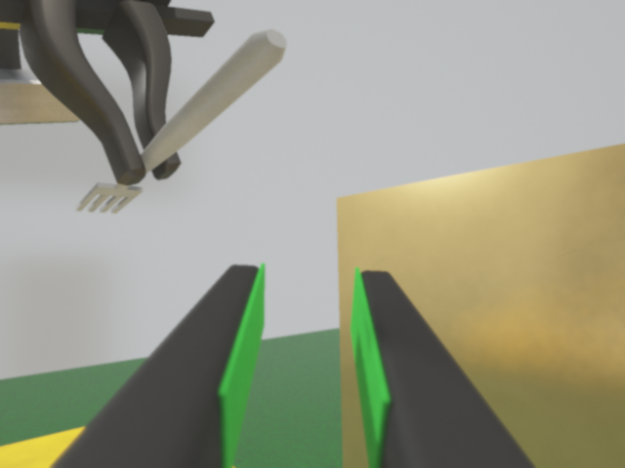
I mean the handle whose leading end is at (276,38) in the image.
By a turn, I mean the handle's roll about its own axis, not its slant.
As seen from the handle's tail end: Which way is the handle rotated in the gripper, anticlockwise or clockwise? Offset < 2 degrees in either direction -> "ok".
anticlockwise
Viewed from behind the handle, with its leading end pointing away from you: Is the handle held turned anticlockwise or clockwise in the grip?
anticlockwise
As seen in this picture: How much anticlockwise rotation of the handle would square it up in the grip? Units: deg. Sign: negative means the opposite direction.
17
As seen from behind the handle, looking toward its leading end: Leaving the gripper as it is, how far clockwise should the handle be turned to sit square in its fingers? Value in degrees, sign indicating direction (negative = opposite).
17
